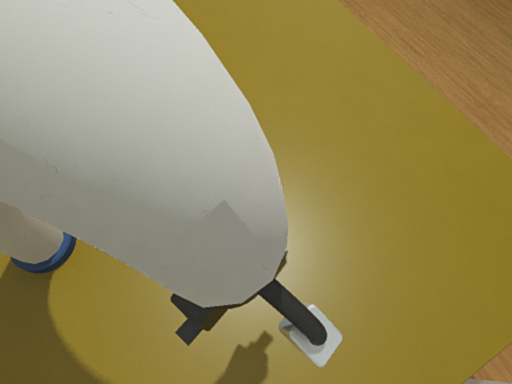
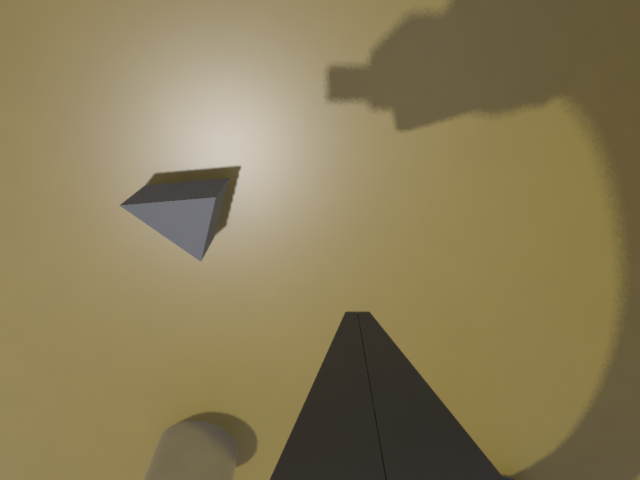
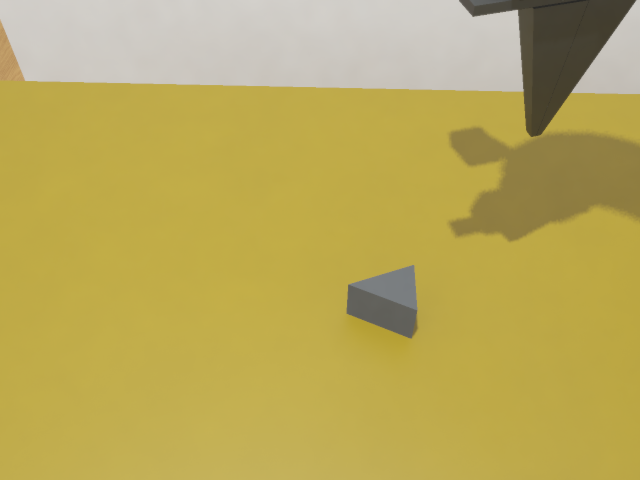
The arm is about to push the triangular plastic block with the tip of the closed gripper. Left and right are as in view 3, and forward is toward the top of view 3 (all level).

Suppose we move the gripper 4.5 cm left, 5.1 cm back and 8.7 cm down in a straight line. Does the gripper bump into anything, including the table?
No
